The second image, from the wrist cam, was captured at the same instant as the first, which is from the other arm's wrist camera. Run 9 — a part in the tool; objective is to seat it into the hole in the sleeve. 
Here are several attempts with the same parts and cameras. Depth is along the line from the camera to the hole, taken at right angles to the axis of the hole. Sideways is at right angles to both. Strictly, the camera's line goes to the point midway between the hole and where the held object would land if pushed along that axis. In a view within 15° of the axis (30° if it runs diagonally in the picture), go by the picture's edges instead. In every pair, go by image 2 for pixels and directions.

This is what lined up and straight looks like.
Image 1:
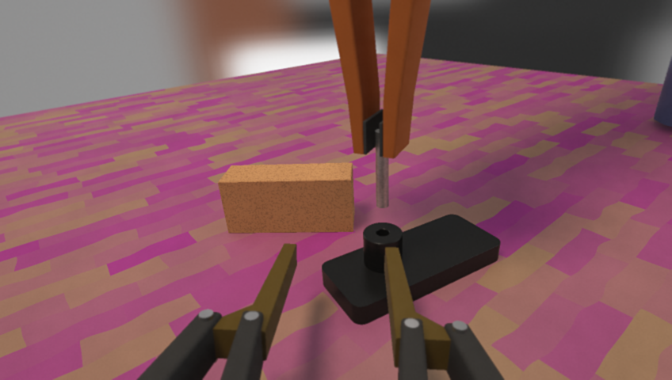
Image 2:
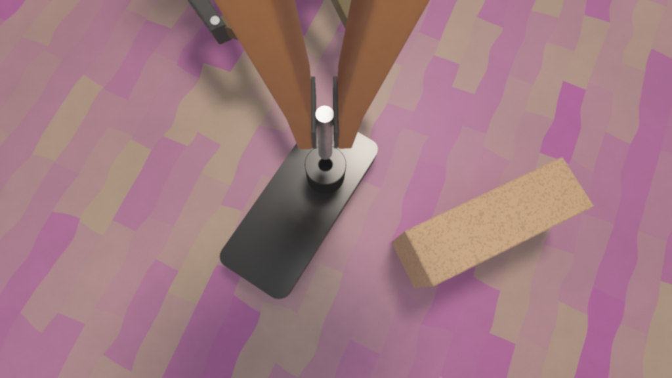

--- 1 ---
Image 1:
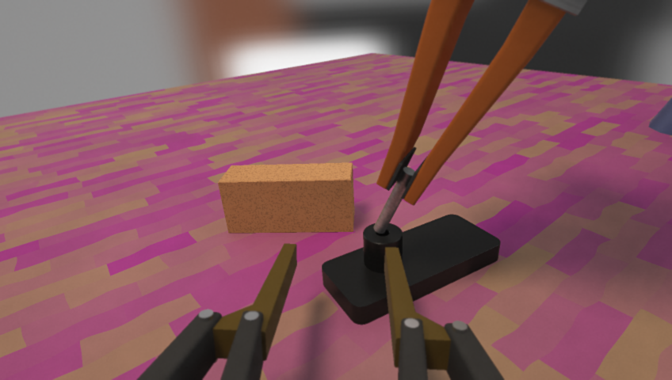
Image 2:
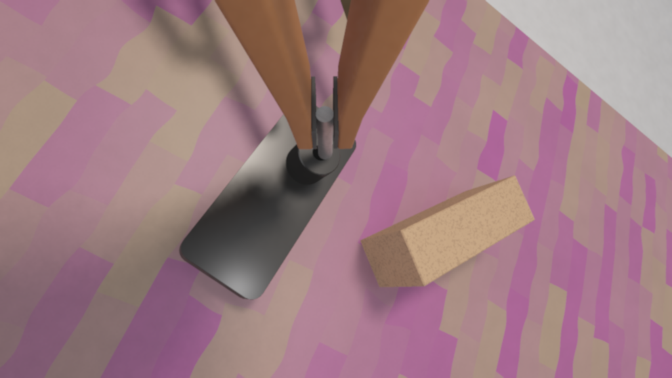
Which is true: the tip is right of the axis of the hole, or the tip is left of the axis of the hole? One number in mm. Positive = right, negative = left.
2
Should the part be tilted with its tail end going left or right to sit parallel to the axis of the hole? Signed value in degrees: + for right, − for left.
24

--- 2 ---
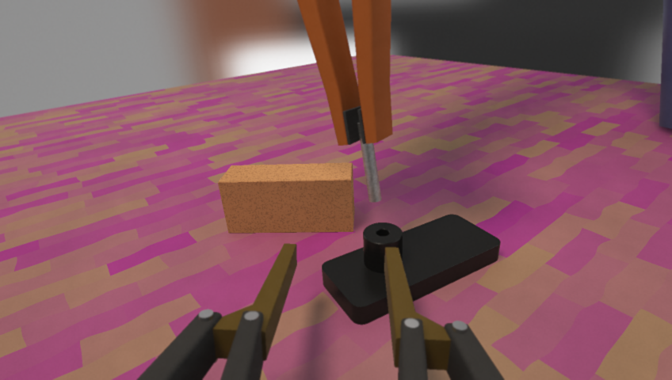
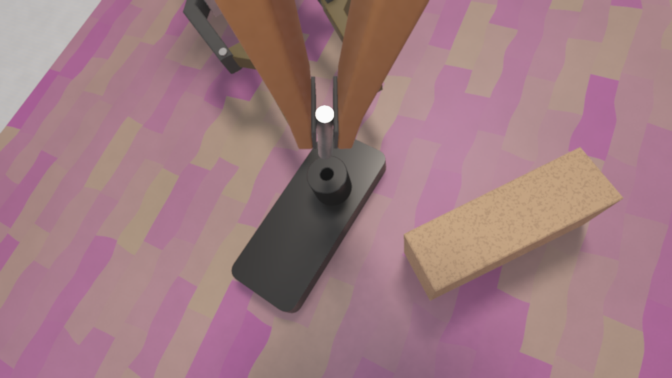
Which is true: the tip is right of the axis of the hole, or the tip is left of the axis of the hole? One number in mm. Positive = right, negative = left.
4
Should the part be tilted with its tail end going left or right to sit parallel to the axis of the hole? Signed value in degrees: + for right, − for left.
-7

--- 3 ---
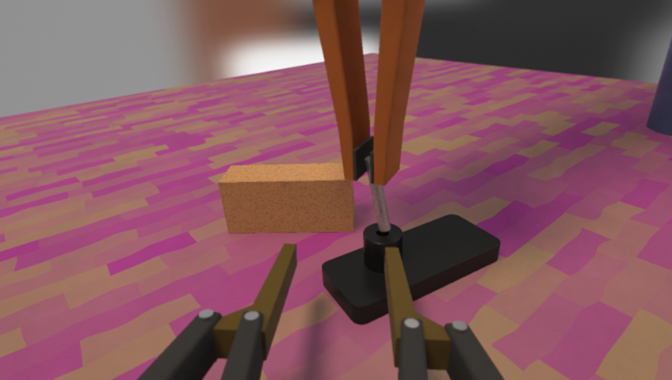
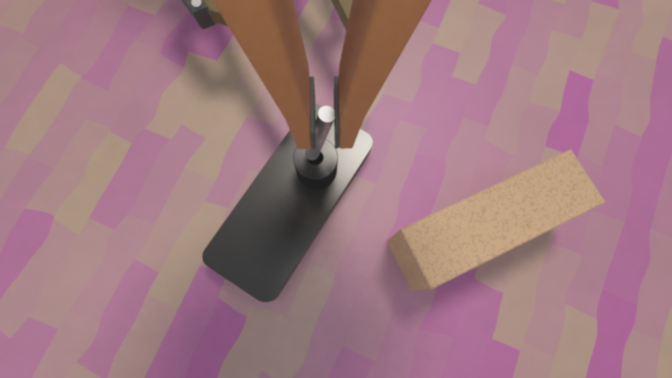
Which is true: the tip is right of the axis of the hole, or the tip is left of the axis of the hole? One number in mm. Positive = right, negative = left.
-2
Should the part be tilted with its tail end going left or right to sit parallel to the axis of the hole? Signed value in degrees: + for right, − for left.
-10
